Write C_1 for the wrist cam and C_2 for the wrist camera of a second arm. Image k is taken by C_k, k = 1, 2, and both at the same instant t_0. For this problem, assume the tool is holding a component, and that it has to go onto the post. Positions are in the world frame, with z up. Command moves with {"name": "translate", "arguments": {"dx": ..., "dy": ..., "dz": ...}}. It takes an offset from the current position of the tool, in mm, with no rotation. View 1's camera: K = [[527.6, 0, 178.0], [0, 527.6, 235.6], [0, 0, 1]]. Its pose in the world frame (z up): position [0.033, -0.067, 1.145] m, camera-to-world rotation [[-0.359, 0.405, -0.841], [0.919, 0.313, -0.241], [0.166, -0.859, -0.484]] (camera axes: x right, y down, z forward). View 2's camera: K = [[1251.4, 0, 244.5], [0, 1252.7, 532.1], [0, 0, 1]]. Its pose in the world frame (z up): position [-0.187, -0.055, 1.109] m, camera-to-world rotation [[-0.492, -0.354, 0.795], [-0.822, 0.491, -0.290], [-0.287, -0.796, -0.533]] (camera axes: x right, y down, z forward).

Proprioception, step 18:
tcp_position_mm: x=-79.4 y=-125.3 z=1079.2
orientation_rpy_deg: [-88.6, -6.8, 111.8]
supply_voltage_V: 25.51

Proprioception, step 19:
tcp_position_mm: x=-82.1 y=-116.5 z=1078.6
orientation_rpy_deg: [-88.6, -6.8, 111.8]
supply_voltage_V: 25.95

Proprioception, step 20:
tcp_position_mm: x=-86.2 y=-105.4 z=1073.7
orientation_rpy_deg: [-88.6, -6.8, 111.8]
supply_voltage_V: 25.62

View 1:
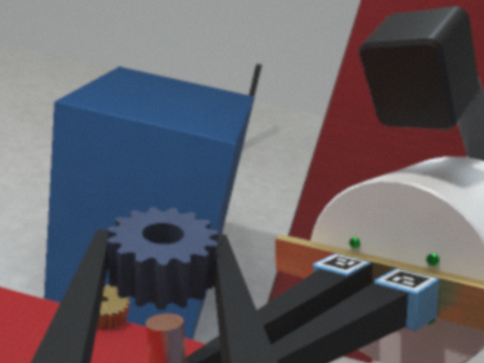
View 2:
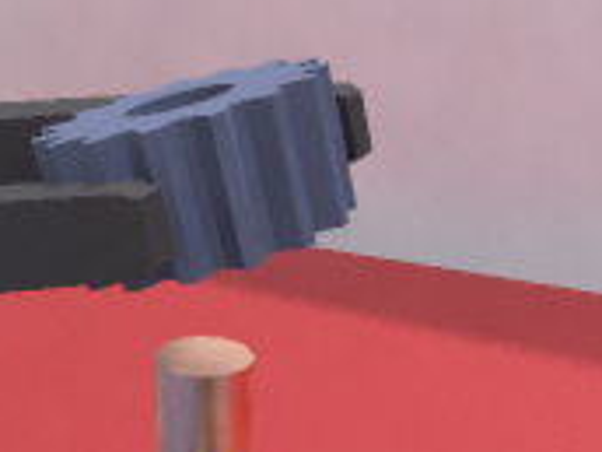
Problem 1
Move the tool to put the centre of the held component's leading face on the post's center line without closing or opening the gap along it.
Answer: {"name": "translate", "arguments": {"dx": 1.3, "dy": 0.4, "dz": 0.3}}

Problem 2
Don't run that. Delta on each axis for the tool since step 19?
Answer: x=-4.1 y=11.1 z=-4.9
